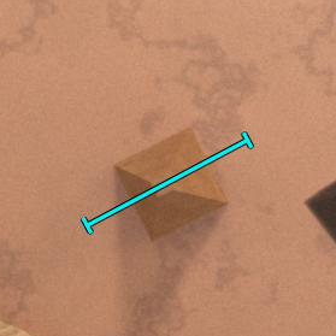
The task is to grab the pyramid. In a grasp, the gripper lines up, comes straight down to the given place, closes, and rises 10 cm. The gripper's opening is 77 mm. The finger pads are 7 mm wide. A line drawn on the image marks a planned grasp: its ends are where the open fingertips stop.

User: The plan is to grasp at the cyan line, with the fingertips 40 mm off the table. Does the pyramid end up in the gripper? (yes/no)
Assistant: yes
